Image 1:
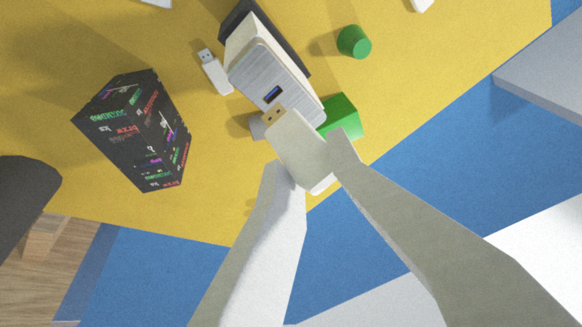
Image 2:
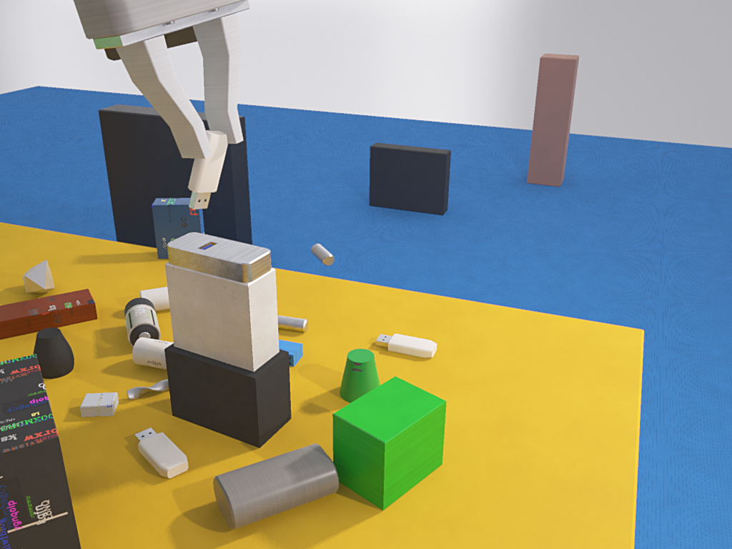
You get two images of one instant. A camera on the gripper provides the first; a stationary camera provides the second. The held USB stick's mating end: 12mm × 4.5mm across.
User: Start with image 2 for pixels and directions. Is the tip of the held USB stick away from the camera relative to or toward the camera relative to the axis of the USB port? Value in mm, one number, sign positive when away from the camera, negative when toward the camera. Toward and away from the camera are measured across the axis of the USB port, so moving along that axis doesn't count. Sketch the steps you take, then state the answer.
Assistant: Image 2: tip at (197, 207), USB port at (207, 245)
Image 1: tip at (271, 111), USB port at (272, 95)
Let g be the gap along the axis, d the offset away from image 2's camera, and s the offset to the right in image 2
s ≈ -4.0 mm
In image 2 it looks 24.6 mm out along the axis: 0.93 g + 0.37 d = 24.6
In image 1 it looks 7.5 mm out along the axis: 0.45 g - 0.84 d + 0.3 s = 7.5
Solving: g = 25.2 mm, d = 3.1 mm
Final answer: 3.1
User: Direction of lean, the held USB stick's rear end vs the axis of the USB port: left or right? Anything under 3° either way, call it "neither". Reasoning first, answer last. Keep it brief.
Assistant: Tip at (197, 207)
30 mm back along its center line: (208, 163)
If it were straight, that would be at (193, 161)
The difference has a component of 14.6 px right
At about 1.66 px/mm, that's 14.6 / 1.66 = 8.8 mm
Its rear end leans asin(8.8 / 30) = 17° that way, so its tip points left
Final answer: right
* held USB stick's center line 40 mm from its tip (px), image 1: (313, 164)
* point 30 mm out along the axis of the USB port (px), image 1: (280, 122)
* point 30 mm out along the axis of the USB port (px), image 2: (203, 201)
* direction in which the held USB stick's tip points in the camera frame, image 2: [-0.30, 0.89, 0.35]
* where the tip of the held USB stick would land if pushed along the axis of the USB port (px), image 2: (201, 244)
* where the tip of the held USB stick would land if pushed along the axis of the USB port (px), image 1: (266, 89)
